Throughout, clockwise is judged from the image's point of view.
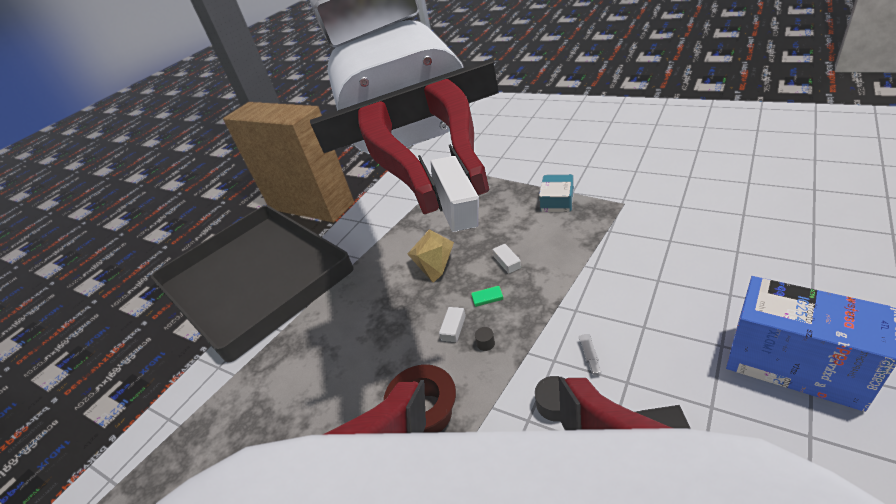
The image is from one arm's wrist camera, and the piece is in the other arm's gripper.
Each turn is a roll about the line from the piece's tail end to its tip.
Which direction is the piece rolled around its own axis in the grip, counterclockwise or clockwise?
clockwise
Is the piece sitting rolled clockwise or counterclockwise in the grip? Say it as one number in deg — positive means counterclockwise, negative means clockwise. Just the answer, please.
-10
